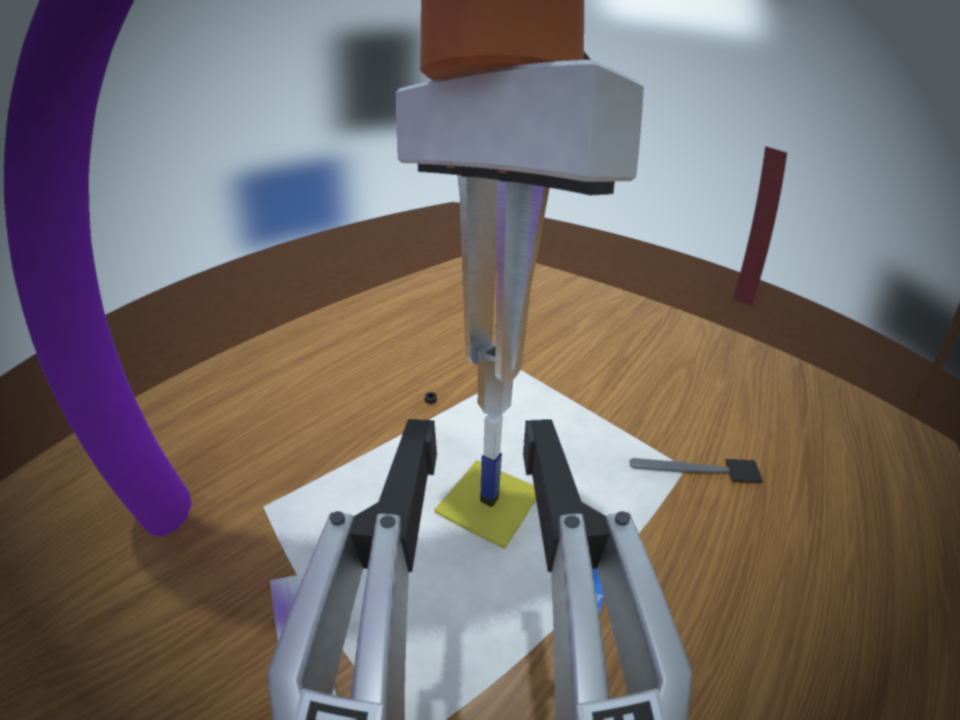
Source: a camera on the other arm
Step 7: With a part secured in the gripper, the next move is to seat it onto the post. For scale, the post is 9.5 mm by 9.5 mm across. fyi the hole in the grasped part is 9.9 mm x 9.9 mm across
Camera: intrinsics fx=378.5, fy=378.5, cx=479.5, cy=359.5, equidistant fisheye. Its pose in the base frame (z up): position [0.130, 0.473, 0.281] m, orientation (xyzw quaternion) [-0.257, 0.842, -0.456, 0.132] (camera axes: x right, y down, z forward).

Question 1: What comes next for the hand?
Twist the part 5° anticlockwise, as seen from its tail end. Then push it straight on.

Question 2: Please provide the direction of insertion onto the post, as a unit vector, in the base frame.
[0.00, 0.00, -1.00]

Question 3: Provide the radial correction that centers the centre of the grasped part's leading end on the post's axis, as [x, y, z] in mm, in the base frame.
[0.0, -0.1, 0.0]

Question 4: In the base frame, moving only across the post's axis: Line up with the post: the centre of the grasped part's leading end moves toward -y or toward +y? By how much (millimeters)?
0 mm

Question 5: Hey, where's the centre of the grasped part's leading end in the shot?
[494, 405]

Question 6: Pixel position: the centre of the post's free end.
[493, 415]

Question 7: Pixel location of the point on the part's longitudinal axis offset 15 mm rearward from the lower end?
[495, 386]

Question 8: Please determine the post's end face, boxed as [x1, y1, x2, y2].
[485, 410, 501, 420]

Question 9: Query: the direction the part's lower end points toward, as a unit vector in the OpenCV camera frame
[-0.02, 0.84, 0.55]

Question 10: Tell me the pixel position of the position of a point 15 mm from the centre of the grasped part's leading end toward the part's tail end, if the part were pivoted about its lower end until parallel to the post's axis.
[495, 386]

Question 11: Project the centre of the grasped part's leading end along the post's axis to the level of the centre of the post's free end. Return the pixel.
[493, 415]
